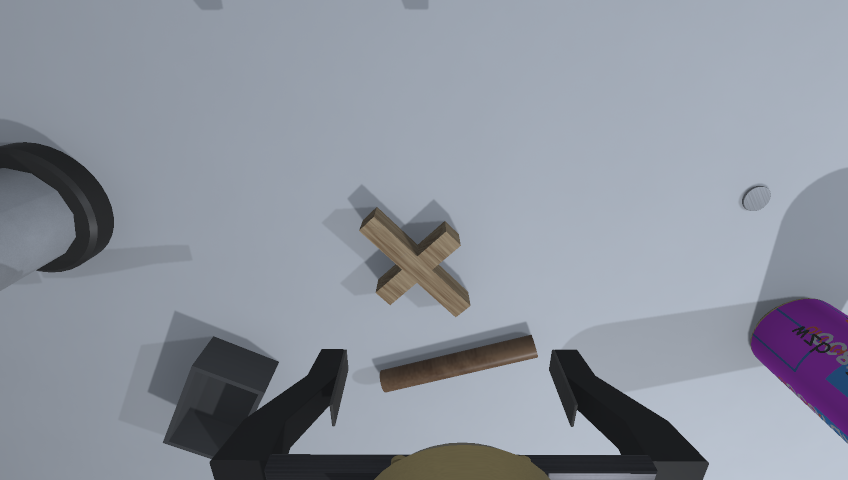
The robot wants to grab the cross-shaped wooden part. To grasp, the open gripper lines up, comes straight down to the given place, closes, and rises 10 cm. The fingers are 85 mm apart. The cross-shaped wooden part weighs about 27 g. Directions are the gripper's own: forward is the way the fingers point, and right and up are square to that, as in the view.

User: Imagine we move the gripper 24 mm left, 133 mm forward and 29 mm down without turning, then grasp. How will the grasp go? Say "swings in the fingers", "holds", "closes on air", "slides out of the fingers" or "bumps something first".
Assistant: holds

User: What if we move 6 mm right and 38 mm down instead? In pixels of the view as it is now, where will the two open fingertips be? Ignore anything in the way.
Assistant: (367, 425) and (553, 425)

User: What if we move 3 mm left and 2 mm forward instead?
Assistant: (341, 356) and (541, 356)
